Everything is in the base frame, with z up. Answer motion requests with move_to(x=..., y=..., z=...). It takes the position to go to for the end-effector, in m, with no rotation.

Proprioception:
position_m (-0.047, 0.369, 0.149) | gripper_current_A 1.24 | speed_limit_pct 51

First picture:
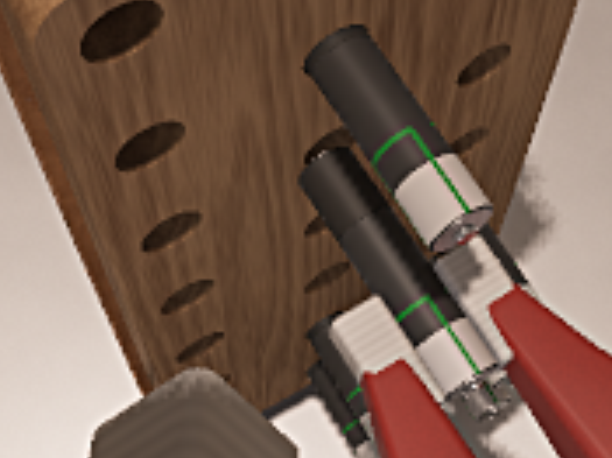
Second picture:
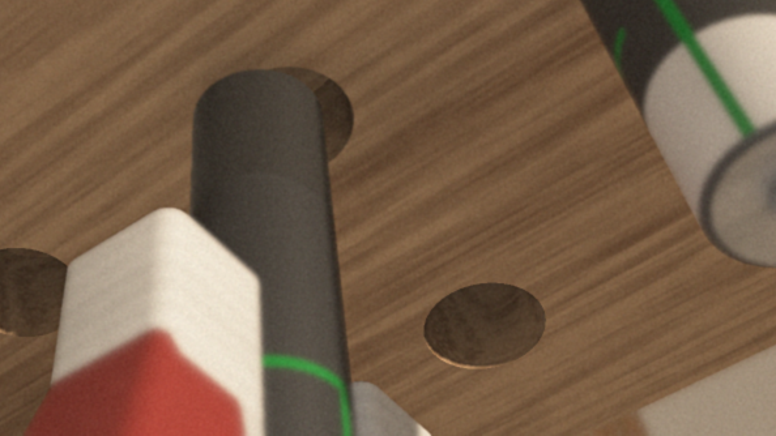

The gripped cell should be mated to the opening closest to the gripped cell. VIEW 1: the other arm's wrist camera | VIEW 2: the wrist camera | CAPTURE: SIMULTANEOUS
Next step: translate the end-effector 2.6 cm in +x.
move_to(x=-0.021, y=0.369, z=0.149)
